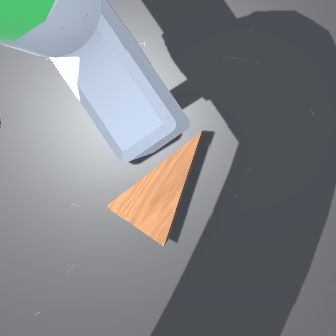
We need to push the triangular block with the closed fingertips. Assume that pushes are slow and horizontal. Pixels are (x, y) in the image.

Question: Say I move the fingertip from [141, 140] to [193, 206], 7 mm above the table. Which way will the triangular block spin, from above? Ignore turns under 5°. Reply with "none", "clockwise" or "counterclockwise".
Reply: clockwise
